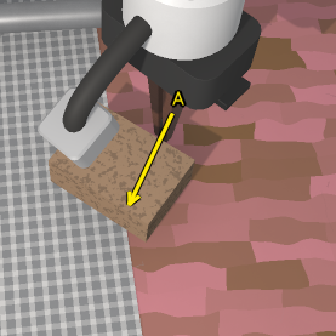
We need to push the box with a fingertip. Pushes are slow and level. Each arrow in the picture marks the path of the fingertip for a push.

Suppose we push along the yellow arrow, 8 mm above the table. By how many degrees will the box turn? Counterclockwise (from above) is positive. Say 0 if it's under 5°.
-39
